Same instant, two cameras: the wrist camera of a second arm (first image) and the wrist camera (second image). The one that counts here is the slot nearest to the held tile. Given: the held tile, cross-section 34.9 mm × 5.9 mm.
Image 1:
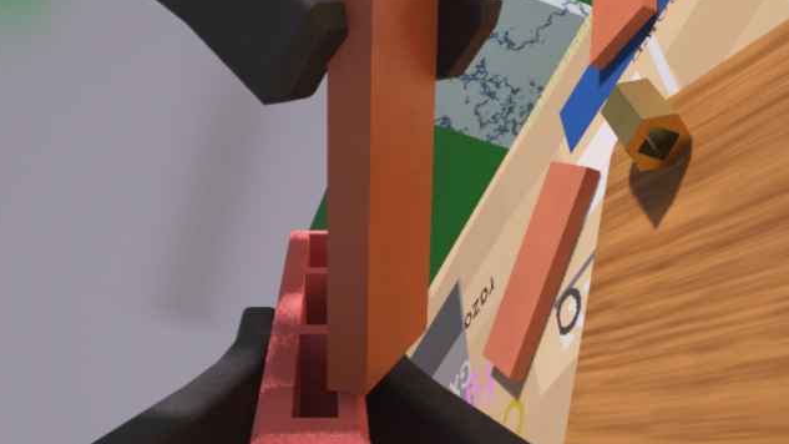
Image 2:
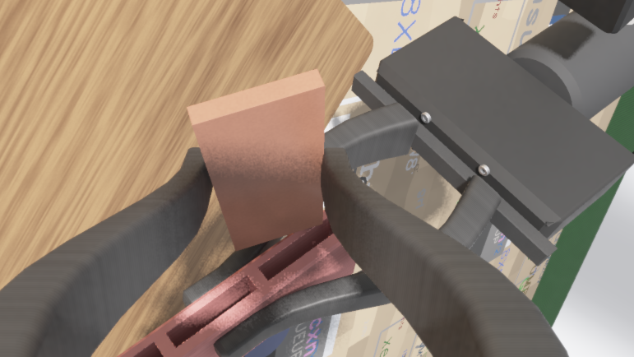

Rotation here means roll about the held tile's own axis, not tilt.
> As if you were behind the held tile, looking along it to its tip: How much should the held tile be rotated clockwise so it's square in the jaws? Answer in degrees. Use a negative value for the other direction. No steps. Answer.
17

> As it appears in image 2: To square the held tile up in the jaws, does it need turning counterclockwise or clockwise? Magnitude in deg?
17° clockwise
